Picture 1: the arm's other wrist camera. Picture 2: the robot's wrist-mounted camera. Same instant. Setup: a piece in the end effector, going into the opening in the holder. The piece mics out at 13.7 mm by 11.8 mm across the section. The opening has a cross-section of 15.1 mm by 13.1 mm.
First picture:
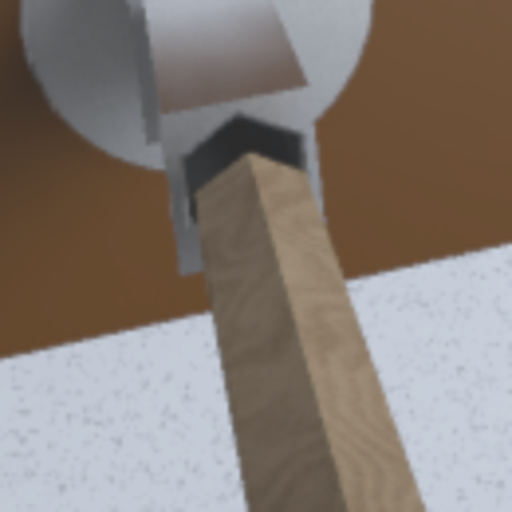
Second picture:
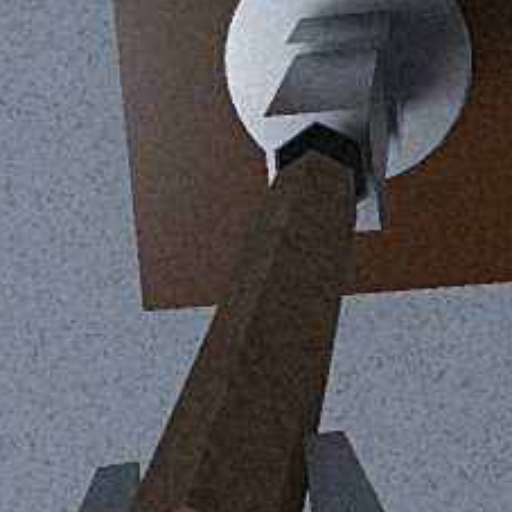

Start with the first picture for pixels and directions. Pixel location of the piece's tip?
(253, 213)

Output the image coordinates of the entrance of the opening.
(245, 180)

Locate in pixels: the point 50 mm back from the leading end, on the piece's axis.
(324, 481)

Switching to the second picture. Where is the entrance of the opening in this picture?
(321, 173)

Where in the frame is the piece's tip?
(316, 195)

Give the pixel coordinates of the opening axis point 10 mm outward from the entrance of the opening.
(315, 194)

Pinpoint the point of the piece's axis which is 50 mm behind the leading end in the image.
(271, 343)

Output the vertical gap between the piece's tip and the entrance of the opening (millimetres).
9.8 mm

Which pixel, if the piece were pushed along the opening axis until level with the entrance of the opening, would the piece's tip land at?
(322, 174)

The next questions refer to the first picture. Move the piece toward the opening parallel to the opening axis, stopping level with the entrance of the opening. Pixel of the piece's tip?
(244, 178)

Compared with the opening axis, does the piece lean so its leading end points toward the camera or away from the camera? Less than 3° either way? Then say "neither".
neither
